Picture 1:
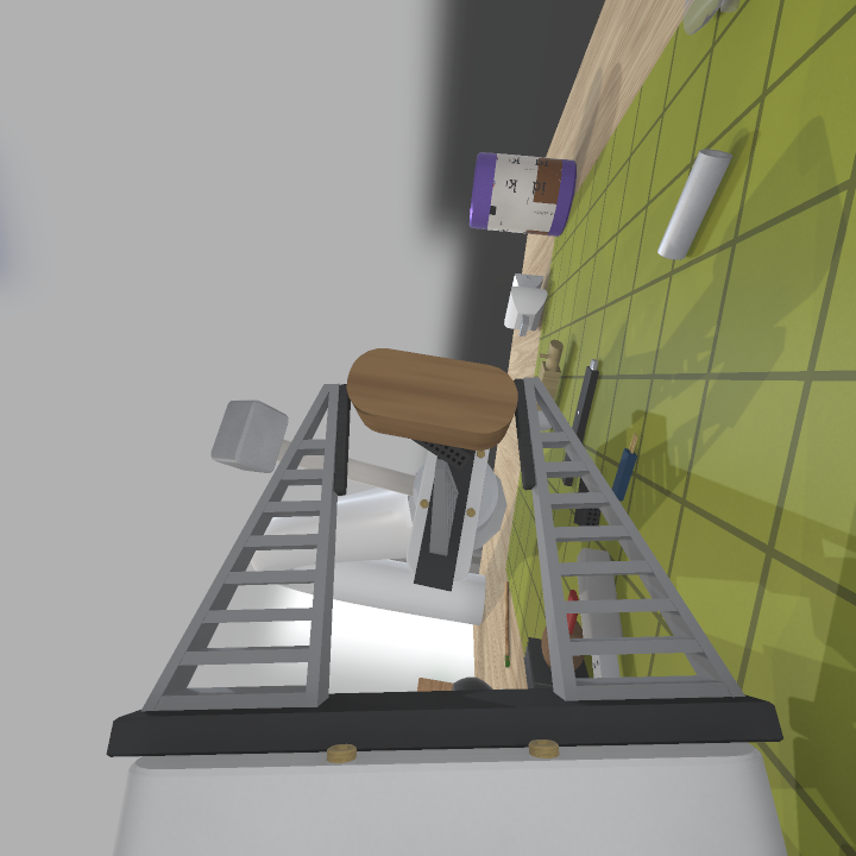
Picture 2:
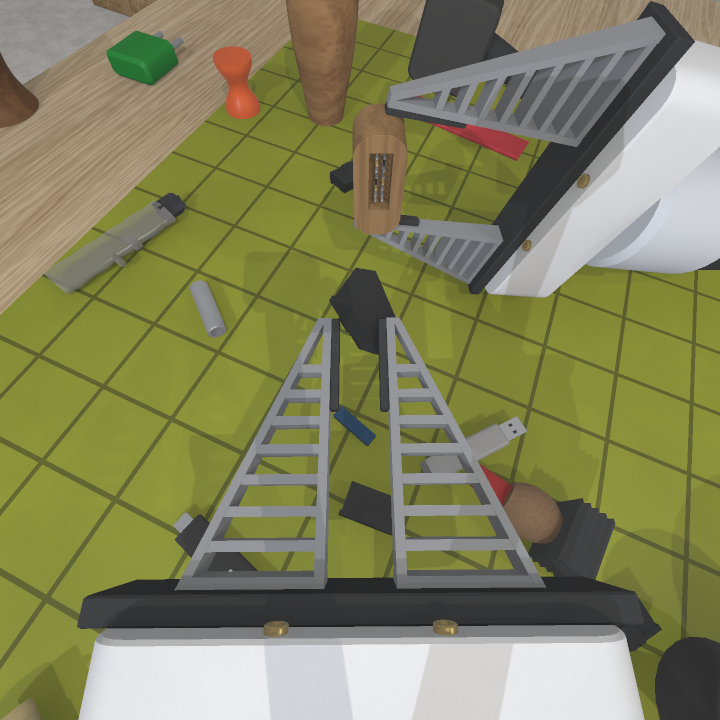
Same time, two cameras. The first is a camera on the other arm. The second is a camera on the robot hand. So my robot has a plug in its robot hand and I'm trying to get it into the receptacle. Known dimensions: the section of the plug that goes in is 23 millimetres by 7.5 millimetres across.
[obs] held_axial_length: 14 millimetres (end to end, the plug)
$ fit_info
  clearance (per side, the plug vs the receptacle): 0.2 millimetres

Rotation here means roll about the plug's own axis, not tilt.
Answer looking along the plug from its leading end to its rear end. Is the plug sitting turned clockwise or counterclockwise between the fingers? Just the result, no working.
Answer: Clockwise

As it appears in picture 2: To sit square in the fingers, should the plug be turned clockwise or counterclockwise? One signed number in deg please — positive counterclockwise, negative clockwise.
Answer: -24

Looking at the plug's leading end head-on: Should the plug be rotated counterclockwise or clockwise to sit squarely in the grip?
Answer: Counterclockwise

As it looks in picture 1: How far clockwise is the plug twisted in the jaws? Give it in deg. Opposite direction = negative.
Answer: +24
